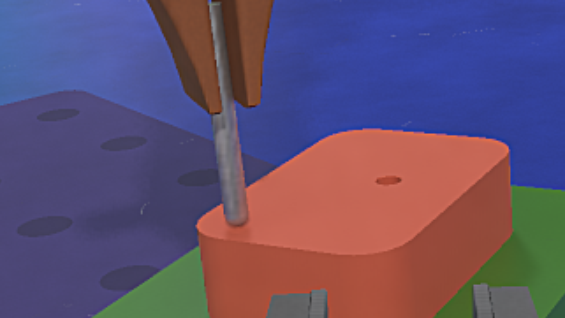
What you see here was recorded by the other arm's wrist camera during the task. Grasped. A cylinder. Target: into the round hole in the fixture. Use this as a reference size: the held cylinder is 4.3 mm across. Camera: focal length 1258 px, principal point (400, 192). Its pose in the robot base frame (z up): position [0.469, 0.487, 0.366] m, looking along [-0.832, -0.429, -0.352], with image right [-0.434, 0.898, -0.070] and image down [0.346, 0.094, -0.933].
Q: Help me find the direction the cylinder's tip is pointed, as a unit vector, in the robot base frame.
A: [0.06, 0.05, -1.00]
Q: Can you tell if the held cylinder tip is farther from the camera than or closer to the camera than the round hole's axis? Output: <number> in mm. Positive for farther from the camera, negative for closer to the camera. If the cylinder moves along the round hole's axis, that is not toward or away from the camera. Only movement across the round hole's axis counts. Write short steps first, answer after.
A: Tip at (238, 225), round hole at (388, 180)
Gap along the axis ≈ 0.2 mm
Pushed straight in, it lands at (238, 226)
Its miss has a component of 31.2 px closer to the camera
Scale that way ≈ 1.97 px/mm
Offset = 31.2 / 1.97 = 15.8 mm
So: -15.8
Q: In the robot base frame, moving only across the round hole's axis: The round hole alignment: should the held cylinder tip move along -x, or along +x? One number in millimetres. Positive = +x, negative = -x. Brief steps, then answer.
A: Move right ≈ 27.6 mm, along [-0.52, 0.85, 0.00]
Move farther from the camera ≈ 15.8 mm, along [-0.85, -0.52, 0.00]
x: 27.6 × -0.52 + 15.8 × -0.85 = -27.8 mm
So: -27.8
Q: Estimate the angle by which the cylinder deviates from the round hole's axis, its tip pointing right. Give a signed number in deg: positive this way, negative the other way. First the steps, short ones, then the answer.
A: Tip at (238, 225)
10 mm back along its center line: (230, 170)
If it were straight, that would be at (231, 171)
The difference has a component of 0.8 px left
At about 5.92 px/mm, that's 0.8 / 5.92 = 0.1 mm
Its rear end leans asin(0.1 / 10) = 1° that way, so its tip points right
So: 1
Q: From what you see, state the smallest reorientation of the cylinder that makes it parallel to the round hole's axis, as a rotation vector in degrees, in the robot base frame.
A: [-3, 4, 0]
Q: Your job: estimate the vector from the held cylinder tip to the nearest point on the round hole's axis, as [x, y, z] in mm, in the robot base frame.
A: [-27.9, 15.3, 0.0]
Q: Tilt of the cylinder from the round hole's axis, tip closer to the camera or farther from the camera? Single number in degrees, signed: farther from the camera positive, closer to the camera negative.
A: -5
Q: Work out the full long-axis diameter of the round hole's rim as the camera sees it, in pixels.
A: 25
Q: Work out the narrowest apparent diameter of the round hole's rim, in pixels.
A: 9
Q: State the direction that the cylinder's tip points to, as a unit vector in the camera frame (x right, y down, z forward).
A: [0.09, 0.96, 0.28]
